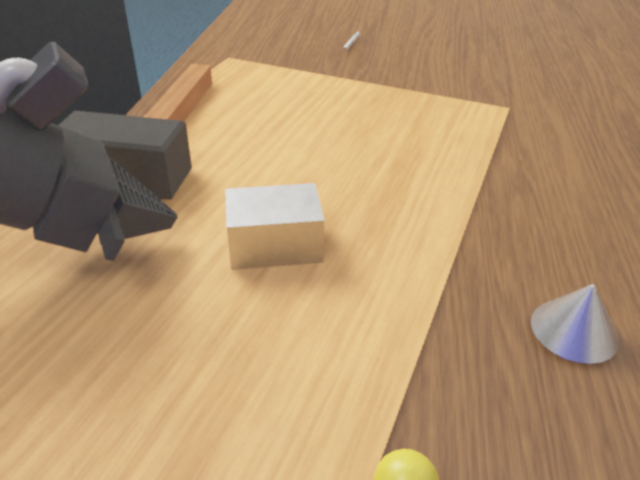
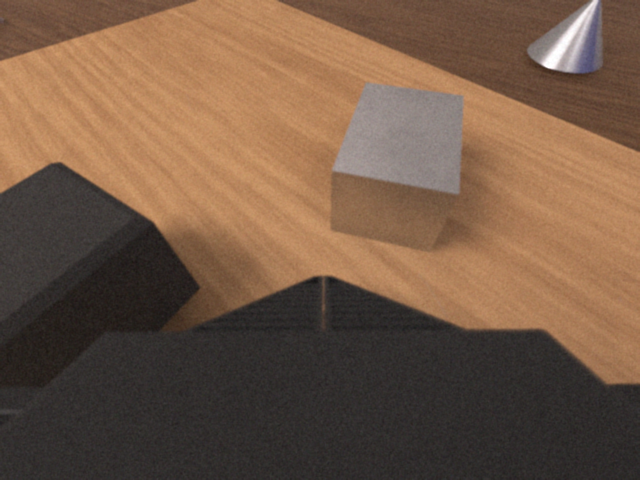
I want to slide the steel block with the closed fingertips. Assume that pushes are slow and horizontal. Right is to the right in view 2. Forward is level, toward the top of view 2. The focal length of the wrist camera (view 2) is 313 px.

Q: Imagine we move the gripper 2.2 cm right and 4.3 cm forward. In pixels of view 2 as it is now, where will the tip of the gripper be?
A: [374, 199]

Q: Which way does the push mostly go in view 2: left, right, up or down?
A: up

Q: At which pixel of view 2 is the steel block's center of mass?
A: [396, 163]

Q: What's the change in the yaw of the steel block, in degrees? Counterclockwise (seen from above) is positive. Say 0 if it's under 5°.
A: 0

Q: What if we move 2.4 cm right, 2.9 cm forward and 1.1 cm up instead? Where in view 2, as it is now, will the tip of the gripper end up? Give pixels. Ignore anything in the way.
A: [385, 206]

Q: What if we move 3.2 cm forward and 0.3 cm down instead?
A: [322, 224]
